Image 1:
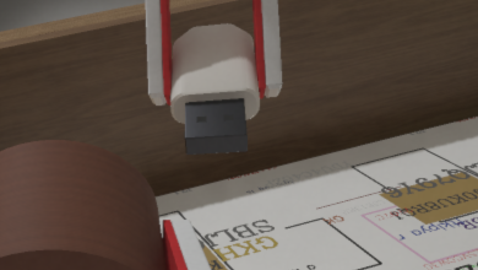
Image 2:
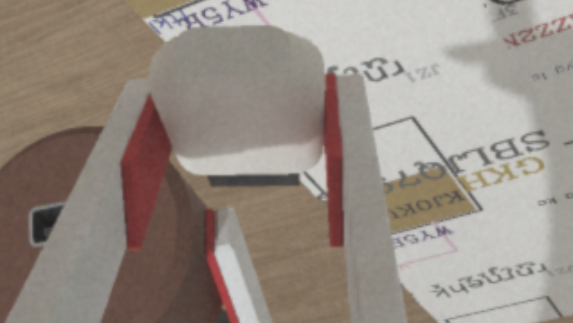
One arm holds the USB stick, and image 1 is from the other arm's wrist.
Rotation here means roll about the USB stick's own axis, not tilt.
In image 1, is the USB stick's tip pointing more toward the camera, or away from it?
Toward
